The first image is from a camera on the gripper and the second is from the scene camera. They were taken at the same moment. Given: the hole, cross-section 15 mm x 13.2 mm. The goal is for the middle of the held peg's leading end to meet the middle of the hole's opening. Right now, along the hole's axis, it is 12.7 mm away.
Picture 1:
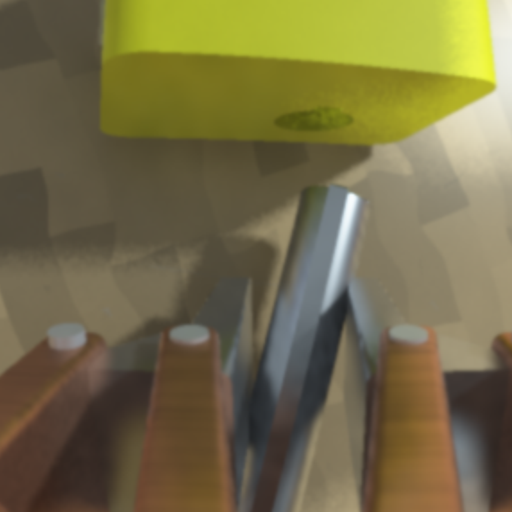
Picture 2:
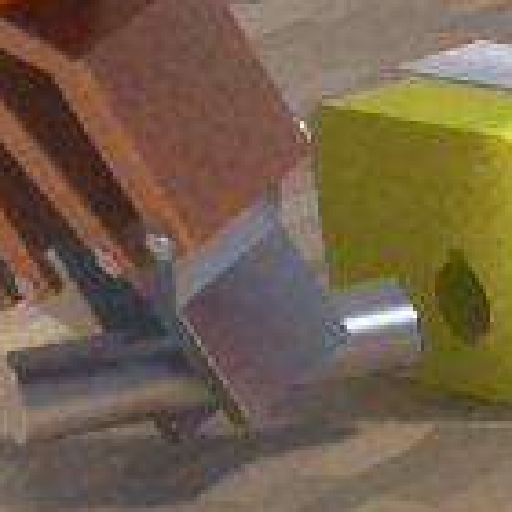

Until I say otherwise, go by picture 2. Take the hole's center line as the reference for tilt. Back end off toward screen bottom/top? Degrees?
Toward screen top, 7.0°
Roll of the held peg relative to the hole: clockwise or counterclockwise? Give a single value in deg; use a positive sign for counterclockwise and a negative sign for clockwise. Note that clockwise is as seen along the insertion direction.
16.6
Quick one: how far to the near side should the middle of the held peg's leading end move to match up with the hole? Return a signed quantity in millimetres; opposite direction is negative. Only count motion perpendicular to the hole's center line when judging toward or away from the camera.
-3.3
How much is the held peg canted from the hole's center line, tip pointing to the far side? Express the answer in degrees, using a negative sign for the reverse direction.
-14.9
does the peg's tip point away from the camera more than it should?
no
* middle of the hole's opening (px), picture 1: (313, 121)
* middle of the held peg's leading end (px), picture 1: (336, 197)
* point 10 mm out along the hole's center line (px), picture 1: (315, 181)
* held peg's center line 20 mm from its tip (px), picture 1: (308, 317)
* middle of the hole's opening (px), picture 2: (463, 302)
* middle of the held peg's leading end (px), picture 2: (408, 327)
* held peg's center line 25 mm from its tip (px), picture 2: (244, 359)
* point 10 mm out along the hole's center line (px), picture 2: (409, 320)
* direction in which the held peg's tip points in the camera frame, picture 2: [0.88, -0.18, 0.43]
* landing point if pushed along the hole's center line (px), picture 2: (476, 303)
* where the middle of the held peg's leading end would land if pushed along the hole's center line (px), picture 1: (333, 122)
